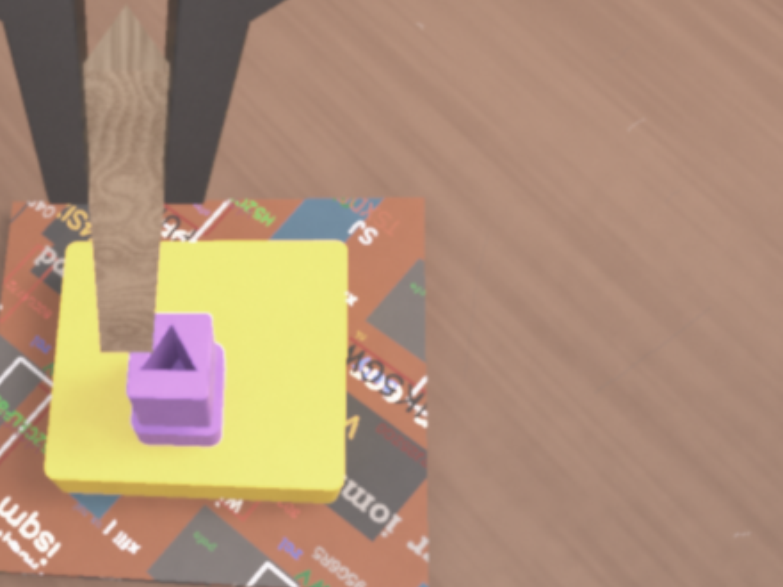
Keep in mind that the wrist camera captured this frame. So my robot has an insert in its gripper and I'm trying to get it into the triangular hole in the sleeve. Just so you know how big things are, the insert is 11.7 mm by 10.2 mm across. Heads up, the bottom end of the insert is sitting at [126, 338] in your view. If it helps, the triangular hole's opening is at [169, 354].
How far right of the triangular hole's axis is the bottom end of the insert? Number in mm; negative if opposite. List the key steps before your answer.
Tip at [126, 338], triangular hole at [169, 354]
Gap along the axis ≈ 8.2 mm
Pushed straight in, it lands at [131, 352]
Its miss has a component of 35.5 px left
Scale that way ≈ 4.35 px/mm
Offset = 35.5 / 4.35 = 8.2 mm
=> -8.2

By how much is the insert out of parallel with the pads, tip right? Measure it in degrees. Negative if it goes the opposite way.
0

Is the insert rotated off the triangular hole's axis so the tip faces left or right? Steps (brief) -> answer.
Tip at [126, 338]
50 mm back along its center line: [126, 213]
If it were straight, that would be at [83, 221]
The difference has a component of 43.5 px right
At about 6.02 px/mm, that's 43.5 / 6.02 = 7.2 mm
Its rear end leans asin(7.2 / 50) = 8° that way, so its tip points left
=> Left

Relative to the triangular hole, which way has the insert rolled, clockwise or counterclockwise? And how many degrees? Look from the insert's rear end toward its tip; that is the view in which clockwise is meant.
4° counterclockwise

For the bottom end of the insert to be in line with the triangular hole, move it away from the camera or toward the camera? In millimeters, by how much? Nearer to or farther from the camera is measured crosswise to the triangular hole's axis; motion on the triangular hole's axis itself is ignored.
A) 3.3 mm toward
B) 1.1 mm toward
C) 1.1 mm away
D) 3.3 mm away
A

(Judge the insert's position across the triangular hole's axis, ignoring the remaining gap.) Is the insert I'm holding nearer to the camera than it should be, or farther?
It's farther than it should be.

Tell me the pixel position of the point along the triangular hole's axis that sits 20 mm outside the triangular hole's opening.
[159, 318]

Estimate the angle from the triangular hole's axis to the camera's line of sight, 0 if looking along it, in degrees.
22

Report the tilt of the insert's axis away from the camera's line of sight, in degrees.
24
